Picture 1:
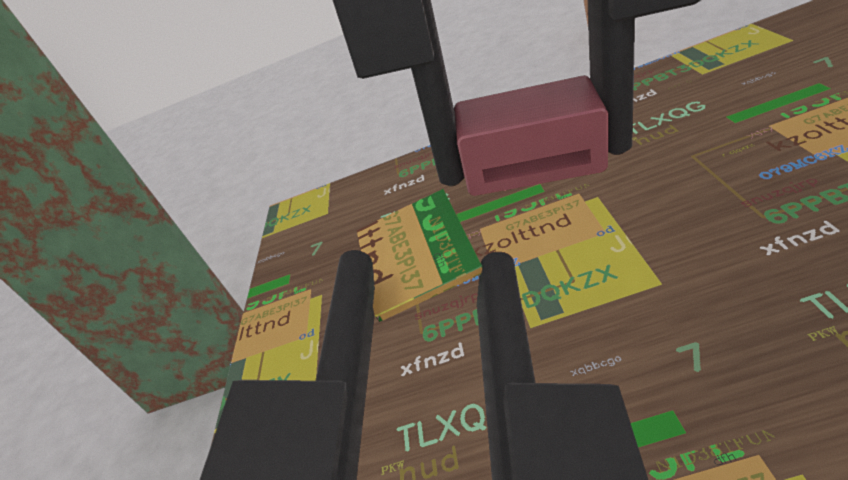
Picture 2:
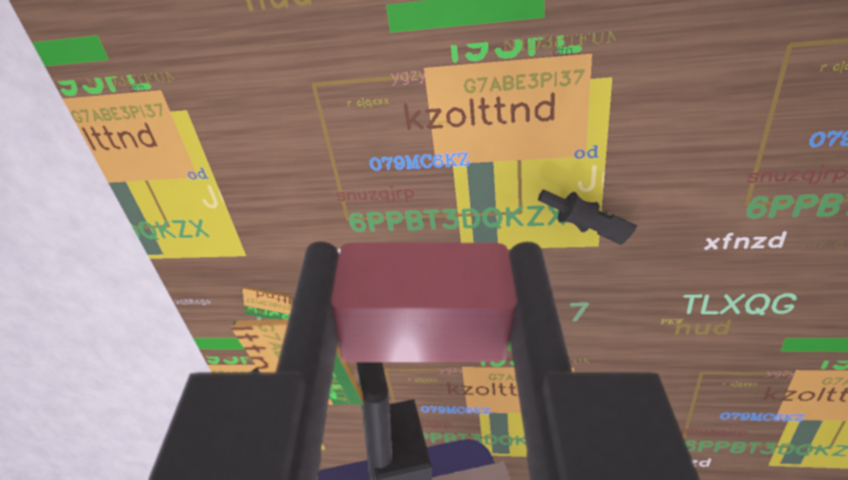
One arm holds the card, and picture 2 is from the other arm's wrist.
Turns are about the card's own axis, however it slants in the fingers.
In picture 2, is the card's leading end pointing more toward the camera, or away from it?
toward

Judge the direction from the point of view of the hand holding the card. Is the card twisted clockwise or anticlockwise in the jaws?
anticlockwise
